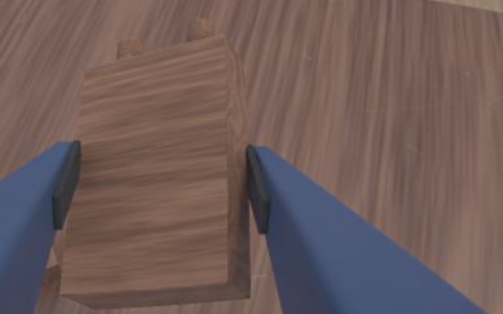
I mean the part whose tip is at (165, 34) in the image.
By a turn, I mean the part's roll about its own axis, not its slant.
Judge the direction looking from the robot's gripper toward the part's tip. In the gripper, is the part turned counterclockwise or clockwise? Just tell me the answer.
counterclockwise
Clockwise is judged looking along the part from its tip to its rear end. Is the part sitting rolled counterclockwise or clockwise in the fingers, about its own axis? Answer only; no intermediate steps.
clockwise
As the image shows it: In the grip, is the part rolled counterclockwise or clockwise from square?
counterclockwise
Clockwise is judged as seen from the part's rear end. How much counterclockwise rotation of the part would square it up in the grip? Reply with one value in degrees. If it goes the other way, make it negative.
-26
